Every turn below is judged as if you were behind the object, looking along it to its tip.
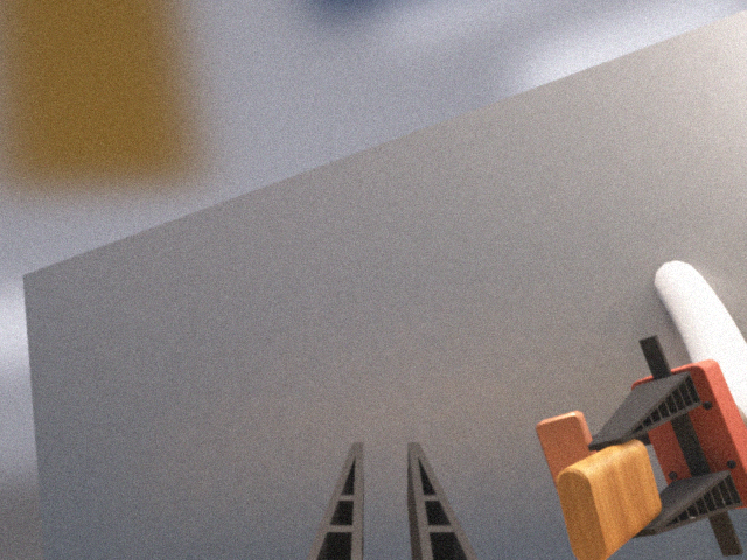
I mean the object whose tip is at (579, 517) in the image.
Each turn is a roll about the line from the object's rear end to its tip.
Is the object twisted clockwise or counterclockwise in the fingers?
counterclockwise
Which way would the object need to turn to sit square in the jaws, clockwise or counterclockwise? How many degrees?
clockwise, 6°
